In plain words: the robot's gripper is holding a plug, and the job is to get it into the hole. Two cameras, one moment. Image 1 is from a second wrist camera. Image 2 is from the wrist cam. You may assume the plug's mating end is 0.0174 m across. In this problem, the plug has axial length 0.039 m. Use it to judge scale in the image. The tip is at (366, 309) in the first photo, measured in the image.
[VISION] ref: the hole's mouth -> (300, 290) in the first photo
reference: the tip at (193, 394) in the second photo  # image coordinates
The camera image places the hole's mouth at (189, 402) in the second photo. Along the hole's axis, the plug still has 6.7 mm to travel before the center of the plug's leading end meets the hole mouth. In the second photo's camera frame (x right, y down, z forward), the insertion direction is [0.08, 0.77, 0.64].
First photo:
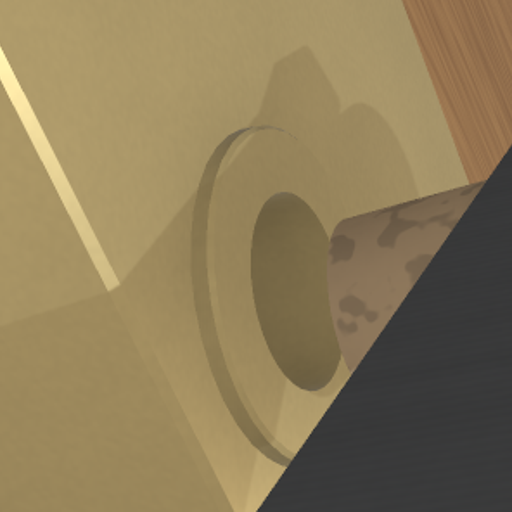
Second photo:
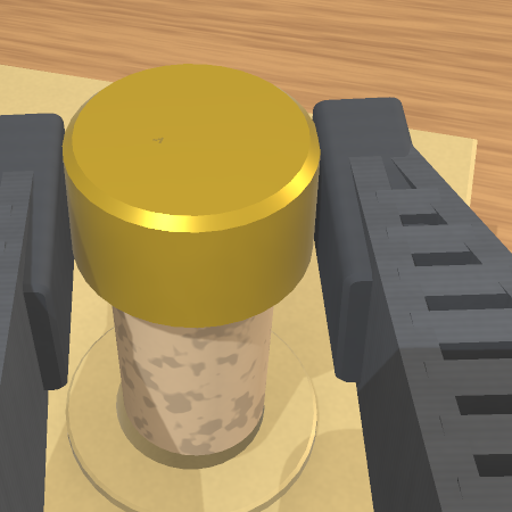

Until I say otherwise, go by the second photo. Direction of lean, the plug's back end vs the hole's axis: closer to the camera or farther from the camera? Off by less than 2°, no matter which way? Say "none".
farther
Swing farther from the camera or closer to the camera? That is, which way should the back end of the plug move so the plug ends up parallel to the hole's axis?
closer
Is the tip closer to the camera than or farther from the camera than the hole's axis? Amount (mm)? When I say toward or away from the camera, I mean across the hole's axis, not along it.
3 mm closer
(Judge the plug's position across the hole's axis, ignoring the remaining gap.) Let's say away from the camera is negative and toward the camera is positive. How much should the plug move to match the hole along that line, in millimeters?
-3 mm
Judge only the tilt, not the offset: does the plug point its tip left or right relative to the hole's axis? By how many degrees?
1° left
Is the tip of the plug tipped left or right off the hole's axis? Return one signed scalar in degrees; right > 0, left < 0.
-1
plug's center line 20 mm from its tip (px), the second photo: (191, 274)
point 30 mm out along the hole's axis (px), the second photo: (182, 235)
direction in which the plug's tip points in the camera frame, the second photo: [0.06, 0.80, 0.60]
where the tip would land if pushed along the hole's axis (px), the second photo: (194, 427)
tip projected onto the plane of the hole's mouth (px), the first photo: (296, 323)
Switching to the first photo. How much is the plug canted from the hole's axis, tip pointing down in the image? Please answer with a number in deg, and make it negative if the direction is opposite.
+2
